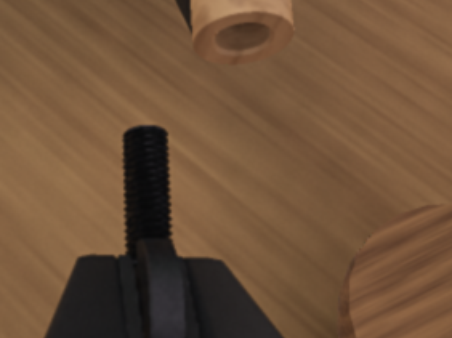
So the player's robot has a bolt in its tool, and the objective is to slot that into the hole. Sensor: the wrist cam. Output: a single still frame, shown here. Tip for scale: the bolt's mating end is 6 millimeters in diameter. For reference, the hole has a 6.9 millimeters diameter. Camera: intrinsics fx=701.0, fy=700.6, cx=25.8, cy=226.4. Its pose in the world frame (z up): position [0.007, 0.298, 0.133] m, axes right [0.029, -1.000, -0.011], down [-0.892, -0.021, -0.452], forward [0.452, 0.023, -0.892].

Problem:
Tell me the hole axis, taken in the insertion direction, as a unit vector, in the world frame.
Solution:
[0.99, 0.00, 0.17]
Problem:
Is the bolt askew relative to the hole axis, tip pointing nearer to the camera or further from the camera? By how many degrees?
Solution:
0°
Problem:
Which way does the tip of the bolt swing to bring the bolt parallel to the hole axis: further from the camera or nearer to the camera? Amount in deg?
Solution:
0°
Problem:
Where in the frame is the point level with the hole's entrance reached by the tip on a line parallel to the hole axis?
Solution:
x=143, y=52
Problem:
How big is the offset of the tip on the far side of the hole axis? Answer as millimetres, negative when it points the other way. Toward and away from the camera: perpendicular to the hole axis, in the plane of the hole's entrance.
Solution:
0.6
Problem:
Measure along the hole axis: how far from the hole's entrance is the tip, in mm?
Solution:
11.9 mm
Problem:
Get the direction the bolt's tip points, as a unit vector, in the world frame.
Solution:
[0.99, 0.01, 0.16]
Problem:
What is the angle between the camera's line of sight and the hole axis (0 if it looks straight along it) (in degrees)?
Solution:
59
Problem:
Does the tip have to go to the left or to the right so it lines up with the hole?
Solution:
right
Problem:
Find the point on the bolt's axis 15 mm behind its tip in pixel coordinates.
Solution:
x=148, y=244
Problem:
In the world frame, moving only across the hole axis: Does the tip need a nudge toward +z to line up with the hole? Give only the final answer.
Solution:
yes
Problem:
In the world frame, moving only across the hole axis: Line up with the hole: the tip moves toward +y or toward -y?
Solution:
-y
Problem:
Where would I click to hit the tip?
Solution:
x=145, y=133
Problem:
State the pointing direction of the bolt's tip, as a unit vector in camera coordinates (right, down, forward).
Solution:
[0.02, -0.95, 0.30]
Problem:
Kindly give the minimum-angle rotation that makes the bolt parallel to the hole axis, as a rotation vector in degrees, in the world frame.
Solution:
[0, -1, 0]
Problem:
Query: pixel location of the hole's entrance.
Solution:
x=242, y=39
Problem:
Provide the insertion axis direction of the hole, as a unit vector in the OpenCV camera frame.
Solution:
[0.03, -0.96, 0.29]
